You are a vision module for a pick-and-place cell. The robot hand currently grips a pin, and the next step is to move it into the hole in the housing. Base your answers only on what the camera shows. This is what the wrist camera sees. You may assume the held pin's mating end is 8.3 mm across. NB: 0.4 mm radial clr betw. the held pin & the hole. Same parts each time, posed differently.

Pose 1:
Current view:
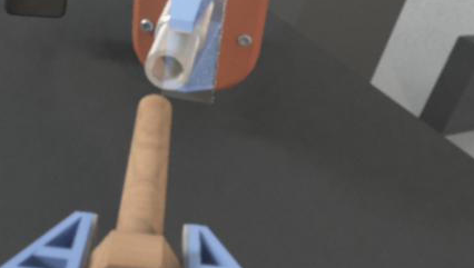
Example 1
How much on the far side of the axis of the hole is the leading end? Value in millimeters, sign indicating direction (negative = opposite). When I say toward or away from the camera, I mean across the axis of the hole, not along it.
2
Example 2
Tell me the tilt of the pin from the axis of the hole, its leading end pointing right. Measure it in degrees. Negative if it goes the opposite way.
-7
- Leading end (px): (155, 108)

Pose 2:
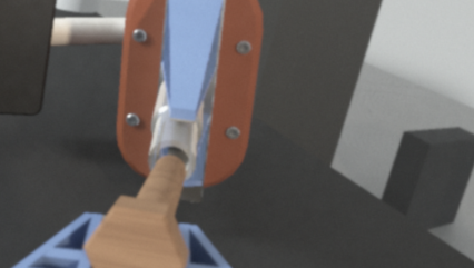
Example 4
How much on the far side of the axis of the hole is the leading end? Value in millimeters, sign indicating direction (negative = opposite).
0
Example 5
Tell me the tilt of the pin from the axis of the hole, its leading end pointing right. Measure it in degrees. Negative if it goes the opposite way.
4
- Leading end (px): (170, 171)

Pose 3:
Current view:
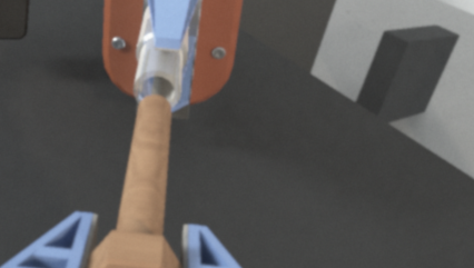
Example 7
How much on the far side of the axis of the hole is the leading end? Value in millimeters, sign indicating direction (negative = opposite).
0
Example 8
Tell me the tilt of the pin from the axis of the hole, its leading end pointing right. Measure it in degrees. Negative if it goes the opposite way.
0
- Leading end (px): (155, 108)

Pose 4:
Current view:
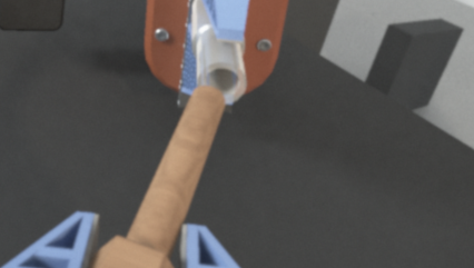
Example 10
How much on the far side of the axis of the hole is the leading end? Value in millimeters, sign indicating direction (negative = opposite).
-2
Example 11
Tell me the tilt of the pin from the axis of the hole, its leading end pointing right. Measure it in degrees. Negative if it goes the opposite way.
16
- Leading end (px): (209, 98)

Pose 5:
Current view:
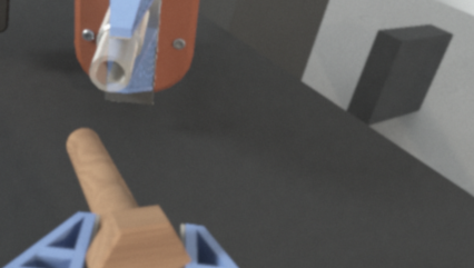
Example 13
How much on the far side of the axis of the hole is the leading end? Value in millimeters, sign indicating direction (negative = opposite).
4
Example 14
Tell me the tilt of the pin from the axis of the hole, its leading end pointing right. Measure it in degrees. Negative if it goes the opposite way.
-17
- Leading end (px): (82, 143)

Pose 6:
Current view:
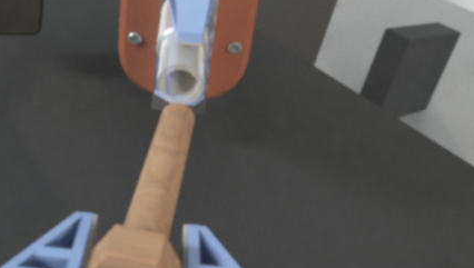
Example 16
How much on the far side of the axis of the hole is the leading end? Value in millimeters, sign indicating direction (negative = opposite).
3
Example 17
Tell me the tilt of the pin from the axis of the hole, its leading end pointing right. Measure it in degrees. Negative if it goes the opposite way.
7
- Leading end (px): (178, 116)

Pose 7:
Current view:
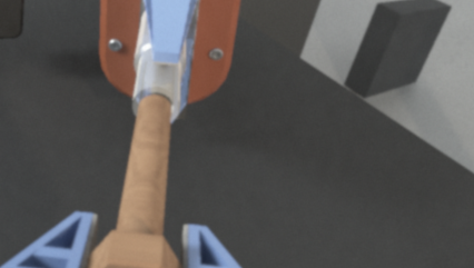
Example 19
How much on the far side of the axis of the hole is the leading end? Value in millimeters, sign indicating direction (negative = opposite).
-4
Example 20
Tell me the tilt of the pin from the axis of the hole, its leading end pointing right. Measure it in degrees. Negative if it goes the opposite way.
1
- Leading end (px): (155, 108)

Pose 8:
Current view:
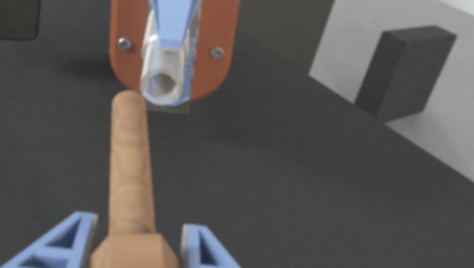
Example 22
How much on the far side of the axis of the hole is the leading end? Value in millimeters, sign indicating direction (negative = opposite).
-8
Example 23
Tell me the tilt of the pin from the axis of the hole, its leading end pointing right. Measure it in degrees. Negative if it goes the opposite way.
-8
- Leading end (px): (128, 103)
